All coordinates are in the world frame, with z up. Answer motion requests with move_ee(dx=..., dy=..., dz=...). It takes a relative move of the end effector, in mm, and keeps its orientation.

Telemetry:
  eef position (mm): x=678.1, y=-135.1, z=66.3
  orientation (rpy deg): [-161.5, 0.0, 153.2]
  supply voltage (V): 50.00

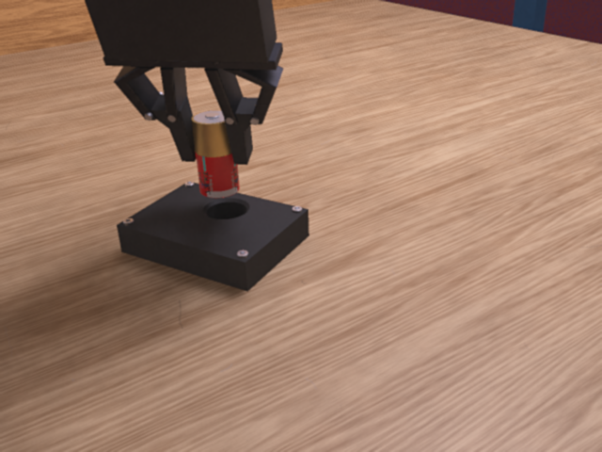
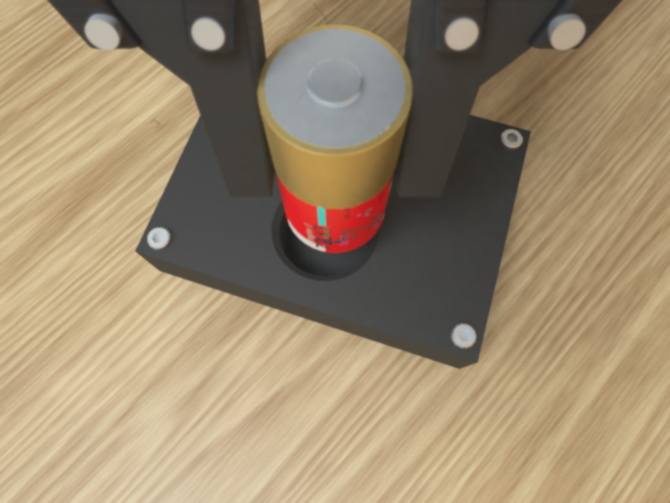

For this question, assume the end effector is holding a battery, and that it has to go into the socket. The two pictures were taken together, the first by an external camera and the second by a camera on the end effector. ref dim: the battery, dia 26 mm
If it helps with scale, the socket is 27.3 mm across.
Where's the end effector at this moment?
x=678.1, y=-135.1, z=66.3

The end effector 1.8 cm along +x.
move_ee(dx=18.0, dy=0.0, dz=0.0)
